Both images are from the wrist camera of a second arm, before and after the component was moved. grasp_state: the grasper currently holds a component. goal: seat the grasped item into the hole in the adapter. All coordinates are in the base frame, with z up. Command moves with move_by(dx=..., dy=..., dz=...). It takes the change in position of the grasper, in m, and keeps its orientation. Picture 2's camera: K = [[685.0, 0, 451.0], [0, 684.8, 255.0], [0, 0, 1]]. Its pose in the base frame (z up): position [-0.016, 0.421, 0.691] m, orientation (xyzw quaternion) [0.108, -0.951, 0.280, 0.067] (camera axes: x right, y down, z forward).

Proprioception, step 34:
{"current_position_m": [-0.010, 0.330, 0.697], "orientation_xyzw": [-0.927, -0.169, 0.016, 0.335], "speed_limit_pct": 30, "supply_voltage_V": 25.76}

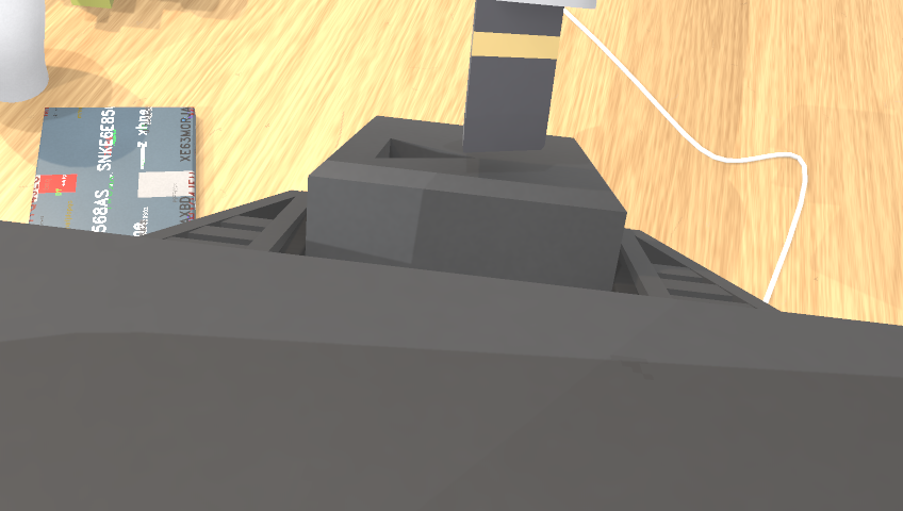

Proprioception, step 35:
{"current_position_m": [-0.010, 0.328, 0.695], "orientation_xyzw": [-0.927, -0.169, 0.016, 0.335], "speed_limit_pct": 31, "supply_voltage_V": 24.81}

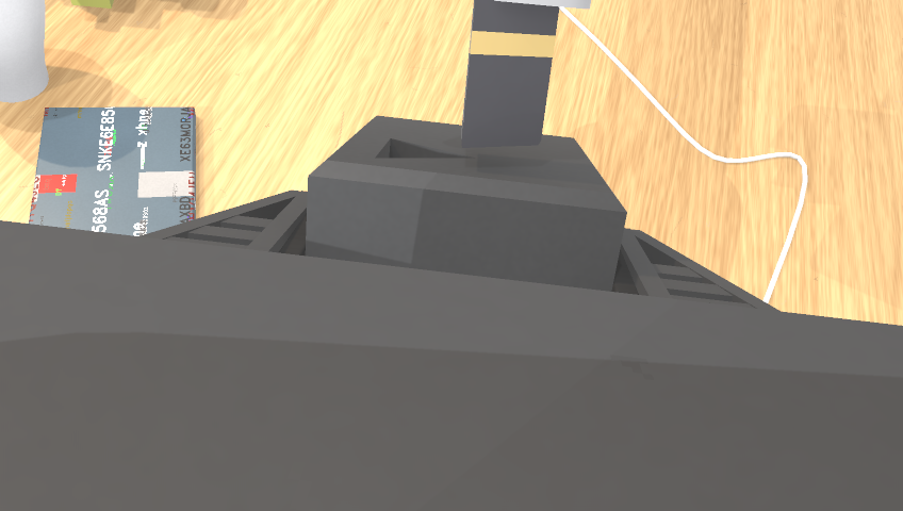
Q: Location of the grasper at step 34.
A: [-0.010, 0.330, 0.697]
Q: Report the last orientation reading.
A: [-0.927, -0.169, 0.016, 0.335]
